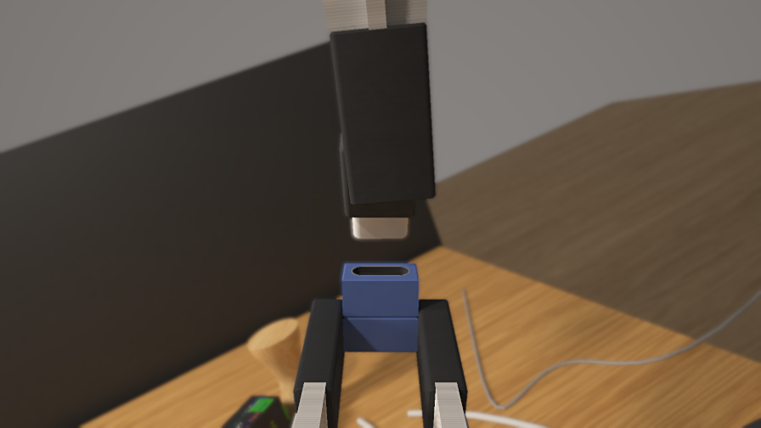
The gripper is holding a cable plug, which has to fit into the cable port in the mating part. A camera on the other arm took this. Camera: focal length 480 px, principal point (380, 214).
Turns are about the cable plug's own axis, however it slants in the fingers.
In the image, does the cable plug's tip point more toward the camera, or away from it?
away
